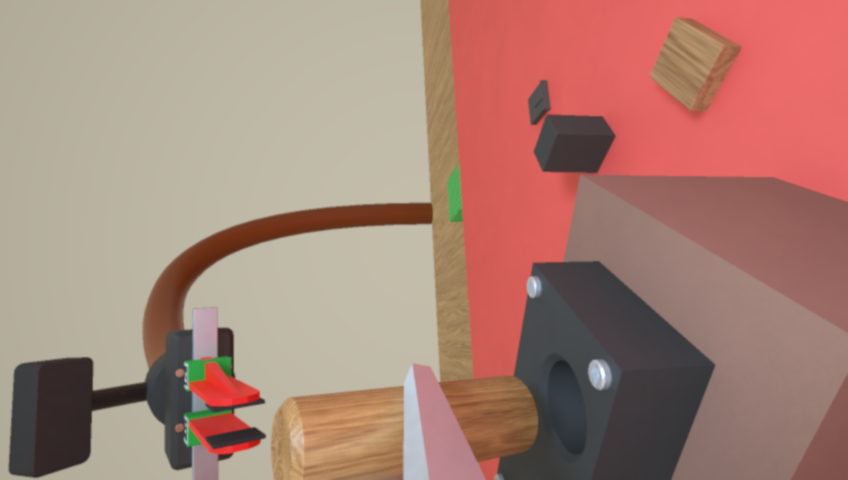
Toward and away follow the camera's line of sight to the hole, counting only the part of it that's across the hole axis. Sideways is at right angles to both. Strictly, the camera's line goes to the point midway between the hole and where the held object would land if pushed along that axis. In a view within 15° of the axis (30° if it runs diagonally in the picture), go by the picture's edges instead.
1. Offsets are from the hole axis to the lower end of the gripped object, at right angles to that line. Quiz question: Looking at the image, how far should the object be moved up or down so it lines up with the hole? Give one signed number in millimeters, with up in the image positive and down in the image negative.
+0.7 mm
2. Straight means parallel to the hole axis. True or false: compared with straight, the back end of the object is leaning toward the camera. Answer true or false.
true
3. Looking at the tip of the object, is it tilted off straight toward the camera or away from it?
Away
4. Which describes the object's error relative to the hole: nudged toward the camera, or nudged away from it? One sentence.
It's nudged away from the camera.
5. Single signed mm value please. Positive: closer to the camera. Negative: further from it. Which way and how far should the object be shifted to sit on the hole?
11.1
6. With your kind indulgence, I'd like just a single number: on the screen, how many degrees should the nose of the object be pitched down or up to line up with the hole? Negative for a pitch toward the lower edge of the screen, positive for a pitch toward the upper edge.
-3°
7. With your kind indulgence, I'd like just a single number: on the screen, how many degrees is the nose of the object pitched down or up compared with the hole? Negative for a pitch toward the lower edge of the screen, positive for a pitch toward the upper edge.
+3°
